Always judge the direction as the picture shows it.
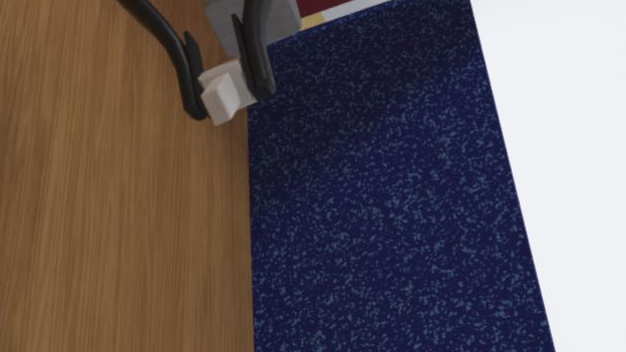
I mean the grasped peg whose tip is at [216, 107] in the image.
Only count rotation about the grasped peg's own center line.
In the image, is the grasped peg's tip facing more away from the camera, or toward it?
toward
